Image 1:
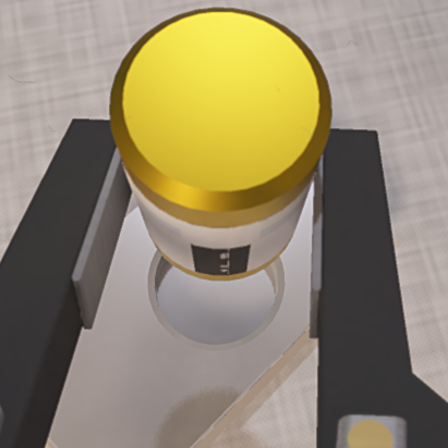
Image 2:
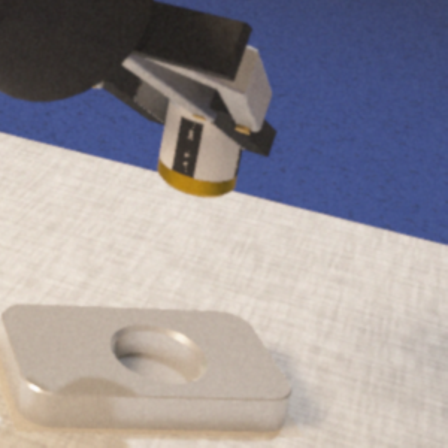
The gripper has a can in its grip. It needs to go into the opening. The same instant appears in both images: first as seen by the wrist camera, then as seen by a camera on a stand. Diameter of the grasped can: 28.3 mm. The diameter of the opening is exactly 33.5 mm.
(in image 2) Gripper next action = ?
It's lined up and straight, so push it straight in.
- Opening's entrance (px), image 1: (216, 280)
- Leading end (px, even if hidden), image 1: (222, 207)
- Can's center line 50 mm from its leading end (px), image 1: (222, 99)
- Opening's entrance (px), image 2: (158, 353)
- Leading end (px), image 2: (195, 181)
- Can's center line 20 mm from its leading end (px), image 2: (204, 131)
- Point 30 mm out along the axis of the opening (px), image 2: (172, 283)
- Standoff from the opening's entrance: 72.1 mm
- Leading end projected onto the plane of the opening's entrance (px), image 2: (161, 353)
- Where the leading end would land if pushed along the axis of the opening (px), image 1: (220, 279)
